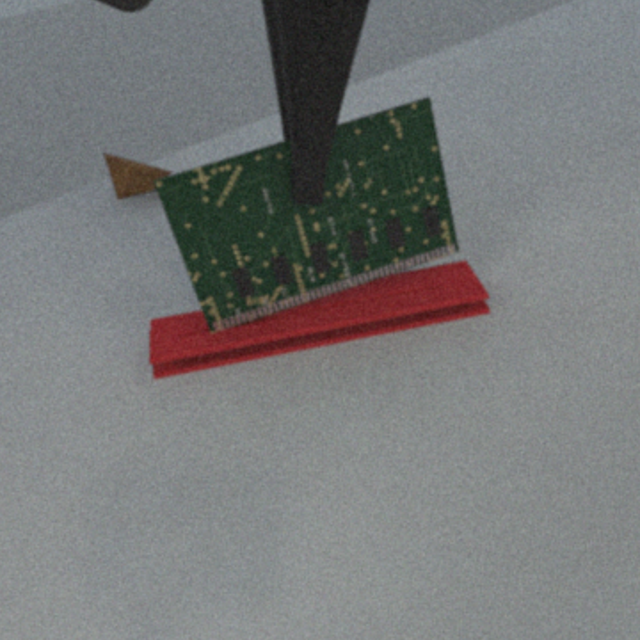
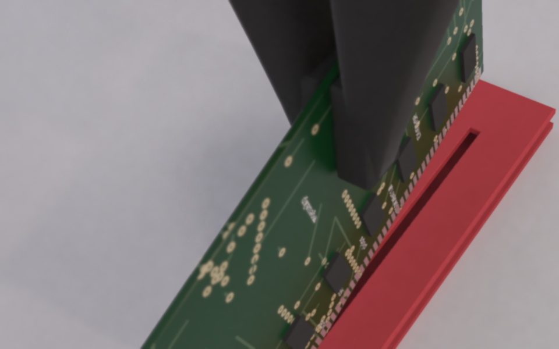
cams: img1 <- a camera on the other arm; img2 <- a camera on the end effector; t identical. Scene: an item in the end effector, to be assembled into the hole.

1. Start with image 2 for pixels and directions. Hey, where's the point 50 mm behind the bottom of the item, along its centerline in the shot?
(339, 111)
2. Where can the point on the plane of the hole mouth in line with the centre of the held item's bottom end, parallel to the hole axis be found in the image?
(386, 241)
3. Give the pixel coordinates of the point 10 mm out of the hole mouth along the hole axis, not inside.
(356, 256)
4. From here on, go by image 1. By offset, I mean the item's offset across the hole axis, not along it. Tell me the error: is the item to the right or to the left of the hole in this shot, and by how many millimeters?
To the right, 10.1 millimeters
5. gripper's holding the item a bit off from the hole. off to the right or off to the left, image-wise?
to the right
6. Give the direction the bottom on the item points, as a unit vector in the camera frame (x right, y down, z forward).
[0.20, 0.80, 0.56]
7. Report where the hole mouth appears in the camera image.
(311, 310)
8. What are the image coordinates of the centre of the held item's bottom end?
(337, 291)
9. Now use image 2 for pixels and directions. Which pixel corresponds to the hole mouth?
(362, 276)
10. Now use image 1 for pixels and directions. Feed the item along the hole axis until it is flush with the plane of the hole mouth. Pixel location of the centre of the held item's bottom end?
(339, 304)
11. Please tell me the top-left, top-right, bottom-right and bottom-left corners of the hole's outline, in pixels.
(182, 333), (435, 284), (437, 287), (182, 336)
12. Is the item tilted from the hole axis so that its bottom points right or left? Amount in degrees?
right, 6°
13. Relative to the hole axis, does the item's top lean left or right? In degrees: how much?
left, 6°
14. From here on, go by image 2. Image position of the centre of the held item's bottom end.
(384, 230)
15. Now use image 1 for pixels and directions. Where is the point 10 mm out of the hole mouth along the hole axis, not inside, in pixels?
(307, 285)
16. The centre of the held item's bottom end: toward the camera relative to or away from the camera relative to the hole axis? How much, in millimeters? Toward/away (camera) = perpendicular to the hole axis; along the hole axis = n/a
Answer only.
away, 1.2 mm
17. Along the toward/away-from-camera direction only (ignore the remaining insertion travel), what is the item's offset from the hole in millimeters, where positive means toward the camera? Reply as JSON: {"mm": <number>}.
{"mm": -1.2}
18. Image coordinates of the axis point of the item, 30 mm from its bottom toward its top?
(316, 216)
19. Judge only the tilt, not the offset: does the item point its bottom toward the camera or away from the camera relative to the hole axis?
away
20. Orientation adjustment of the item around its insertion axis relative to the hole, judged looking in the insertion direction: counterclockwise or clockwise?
clockwise
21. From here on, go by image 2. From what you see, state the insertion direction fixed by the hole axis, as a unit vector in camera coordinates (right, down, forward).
[0.24, 0.55, 0.80]
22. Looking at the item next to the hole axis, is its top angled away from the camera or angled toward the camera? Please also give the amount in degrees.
toward, 5°
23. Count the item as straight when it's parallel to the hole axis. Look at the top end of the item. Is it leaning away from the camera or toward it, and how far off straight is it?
Toward the camera, 5 degrees
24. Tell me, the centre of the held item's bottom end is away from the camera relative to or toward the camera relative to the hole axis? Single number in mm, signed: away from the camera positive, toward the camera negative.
7.1
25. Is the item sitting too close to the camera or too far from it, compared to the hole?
Too far
